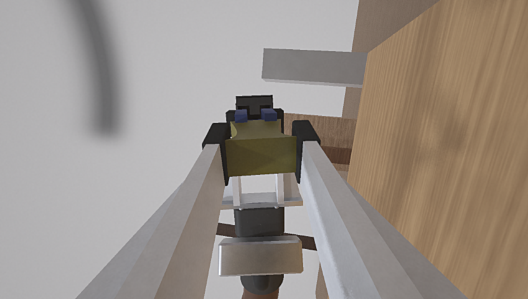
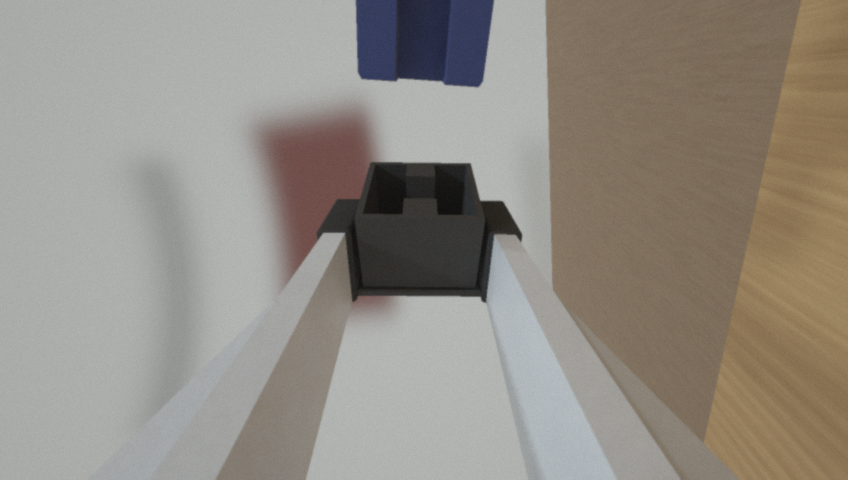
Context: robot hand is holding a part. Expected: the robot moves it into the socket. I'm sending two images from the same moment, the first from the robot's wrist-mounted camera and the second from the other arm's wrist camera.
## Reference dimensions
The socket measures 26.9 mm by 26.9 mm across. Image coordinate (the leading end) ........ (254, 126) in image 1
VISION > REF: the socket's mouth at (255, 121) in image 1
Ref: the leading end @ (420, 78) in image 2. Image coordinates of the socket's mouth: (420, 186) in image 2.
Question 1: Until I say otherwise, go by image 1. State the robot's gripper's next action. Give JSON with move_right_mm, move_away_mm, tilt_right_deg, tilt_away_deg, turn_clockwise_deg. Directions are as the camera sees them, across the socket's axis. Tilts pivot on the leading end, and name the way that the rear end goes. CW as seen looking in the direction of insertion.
{"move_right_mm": 0.3, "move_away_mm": 4.8, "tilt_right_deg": -3, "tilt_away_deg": 8, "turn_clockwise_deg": 0}
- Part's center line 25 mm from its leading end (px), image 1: (256, 134)
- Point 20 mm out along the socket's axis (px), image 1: (255, 130)
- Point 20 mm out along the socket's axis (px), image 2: (421, 109)
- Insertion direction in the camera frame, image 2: [-0.01, 0.79, 0.61]
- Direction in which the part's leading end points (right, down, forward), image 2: [-0.06, 0.87, 0.50]
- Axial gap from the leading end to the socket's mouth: 25.6 mm
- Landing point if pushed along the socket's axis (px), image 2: (419, 178)
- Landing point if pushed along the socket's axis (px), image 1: (254, 115)
